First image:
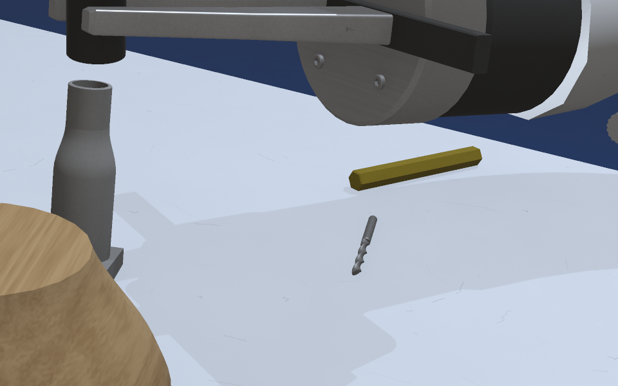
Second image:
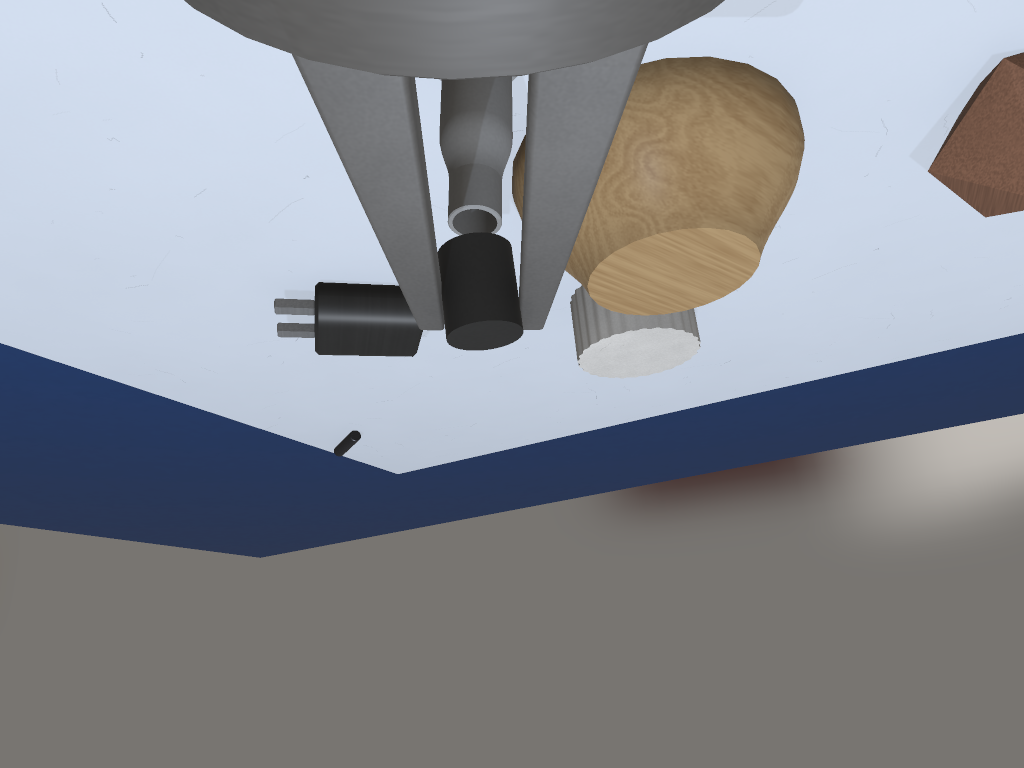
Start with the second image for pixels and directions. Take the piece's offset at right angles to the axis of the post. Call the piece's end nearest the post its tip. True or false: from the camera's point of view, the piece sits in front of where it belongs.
True
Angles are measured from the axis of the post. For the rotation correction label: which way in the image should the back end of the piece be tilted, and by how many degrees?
Left, 7°
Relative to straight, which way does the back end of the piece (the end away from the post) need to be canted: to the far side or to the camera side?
Camera side
